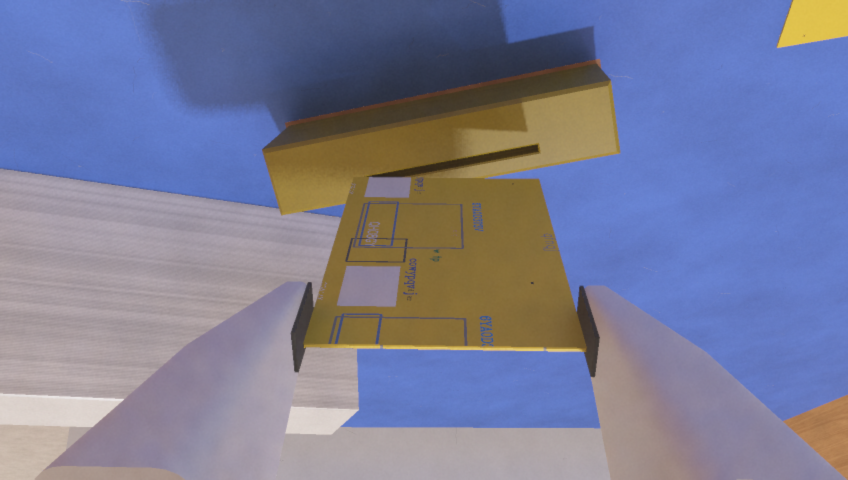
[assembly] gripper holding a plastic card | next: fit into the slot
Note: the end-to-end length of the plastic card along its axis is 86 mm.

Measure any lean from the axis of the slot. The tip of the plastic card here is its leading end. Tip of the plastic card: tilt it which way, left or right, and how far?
4.3° to the right
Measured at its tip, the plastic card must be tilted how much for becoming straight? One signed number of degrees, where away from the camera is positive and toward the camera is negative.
+4.8°
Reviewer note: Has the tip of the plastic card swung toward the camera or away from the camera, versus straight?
The tip has swung 4.8° toward the camera.
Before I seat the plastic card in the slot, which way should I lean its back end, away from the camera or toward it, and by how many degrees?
Toward the camera, by 4.8 degrees.
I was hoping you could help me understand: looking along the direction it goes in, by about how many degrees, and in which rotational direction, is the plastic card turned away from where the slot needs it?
12.5° clockwise
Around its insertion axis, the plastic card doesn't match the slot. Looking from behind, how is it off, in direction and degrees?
Clockwise by 12.5°
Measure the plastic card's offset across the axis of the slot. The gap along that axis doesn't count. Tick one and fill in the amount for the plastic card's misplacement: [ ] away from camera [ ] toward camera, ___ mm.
Toward camera, 1.1 mm
